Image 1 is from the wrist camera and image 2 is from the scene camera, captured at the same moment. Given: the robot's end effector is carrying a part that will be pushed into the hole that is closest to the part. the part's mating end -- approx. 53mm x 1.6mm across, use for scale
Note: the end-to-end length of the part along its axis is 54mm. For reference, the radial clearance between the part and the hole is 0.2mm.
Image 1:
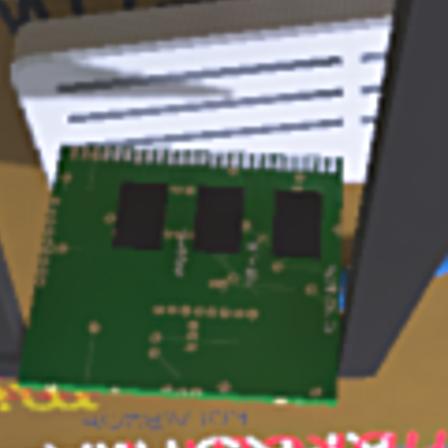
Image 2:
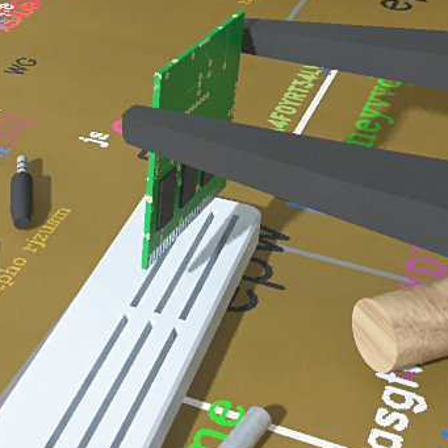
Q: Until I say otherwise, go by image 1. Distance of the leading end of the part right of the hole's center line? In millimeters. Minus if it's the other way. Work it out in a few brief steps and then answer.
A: Leading end at [201, 152], hole at [202, 106]
Gap along the axis ≈ 10.7 mm
Pushed straight in, it lands at [202, 111]
Its miss has a component of 0.7 px right
Scale that way ≈ 5.25 px/mm
Offset = 0.7 / 5.25 = 0.1 mm
Answer: 0.1
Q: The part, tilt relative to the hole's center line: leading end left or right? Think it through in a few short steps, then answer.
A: Leading end at [201, 152]
50 mm back along its center line: [178, 373]
If it were straight, that would be at [196, 372]
The difference has a component of 17.6 px left
At about 6.0 px/mm, that's 17.6 / 6.0 = 2.9 mm
Its rear end leans asin(2.9 / 50) = 3° that way, so its leading end points right
Answer: right
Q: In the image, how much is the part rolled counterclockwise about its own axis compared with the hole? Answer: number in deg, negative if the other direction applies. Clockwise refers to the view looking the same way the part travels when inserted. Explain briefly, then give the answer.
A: Across its leading end, its midline runs from [64, 145] to [339, 159]
Matched to the hole, that would run from [67, 159] to [340, 145]
So it's rolled about 7° clockwise
Answer: -7
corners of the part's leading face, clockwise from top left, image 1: [63, 142], [340, 156], [339, 162], [65, 149]
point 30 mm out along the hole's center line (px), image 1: [199, 226]
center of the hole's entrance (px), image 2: [187, 258]
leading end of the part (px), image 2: [186, 225]
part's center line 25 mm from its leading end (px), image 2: [193, 143]
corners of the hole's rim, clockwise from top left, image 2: [211, 210], [217, 211], [160, 313], [153, 311]
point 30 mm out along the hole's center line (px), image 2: [195, 166]
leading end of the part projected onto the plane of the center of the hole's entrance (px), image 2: [183, 257]
